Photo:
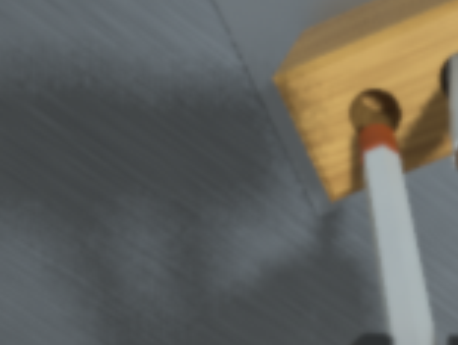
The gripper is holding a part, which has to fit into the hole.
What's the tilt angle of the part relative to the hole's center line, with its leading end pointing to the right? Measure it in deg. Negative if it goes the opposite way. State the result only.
-7.4

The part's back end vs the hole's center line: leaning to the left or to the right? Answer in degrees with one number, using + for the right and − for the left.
7.4

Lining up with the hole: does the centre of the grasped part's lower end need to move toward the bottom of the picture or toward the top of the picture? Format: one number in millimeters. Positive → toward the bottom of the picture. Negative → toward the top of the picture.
-2.4

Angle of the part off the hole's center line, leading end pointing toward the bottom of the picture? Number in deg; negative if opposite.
-13.4

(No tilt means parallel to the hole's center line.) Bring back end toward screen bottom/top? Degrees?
Toward screen top, 13.4°

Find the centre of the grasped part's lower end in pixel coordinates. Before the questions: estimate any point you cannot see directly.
x=376, y=138

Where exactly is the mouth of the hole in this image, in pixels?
x=375, y=114

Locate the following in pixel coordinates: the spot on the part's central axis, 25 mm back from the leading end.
x=388, y=206

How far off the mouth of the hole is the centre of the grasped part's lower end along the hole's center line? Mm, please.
Can't tell exactly from nearly end-on: about 0 to 20 mm. A side view would settle it.

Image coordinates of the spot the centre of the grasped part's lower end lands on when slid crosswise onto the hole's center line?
x=372, y=126

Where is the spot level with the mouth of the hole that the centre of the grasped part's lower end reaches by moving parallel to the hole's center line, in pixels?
x=378, y=126
